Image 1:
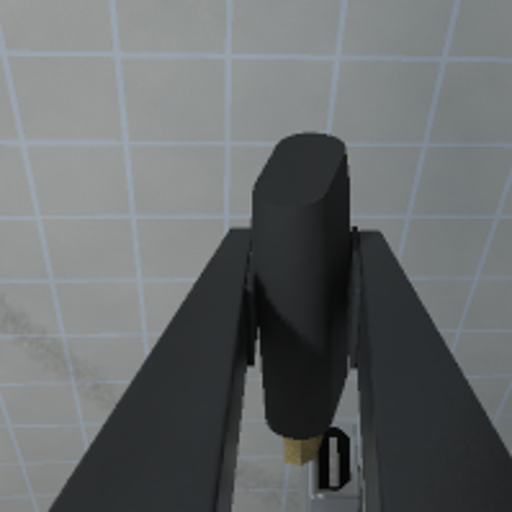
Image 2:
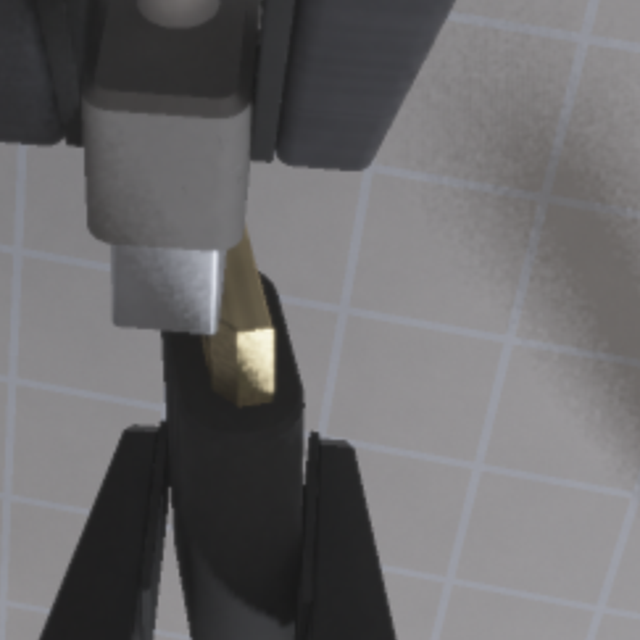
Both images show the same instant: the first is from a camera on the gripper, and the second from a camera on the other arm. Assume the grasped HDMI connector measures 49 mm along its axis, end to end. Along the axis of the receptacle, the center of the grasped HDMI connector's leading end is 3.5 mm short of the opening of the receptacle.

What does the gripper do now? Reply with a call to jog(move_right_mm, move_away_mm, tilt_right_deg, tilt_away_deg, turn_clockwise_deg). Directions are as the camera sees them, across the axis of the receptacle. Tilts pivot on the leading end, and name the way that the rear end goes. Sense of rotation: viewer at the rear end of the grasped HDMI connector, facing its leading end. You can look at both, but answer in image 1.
jog(4.1, -1.5, 3, 3, -14)
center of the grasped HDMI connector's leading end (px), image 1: (309, 434)
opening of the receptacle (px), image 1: (333, 457)
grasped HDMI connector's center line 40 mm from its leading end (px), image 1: (302, 227)
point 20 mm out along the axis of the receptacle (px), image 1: (339, 362)
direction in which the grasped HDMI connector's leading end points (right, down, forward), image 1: [0.04, 0.75, 0.65]
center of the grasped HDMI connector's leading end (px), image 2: (228, 266)
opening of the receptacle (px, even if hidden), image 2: (175, 247)
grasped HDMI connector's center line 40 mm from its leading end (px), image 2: (234, 564)
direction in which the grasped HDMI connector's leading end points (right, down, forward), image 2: [0.00, -0.72, -0.69]
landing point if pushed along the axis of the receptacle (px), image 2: (229, 236)
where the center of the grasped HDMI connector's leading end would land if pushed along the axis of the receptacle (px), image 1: (309, 449)
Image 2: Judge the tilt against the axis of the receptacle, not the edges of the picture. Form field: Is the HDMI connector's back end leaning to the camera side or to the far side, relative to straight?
The back end leans 3° to the camera side.
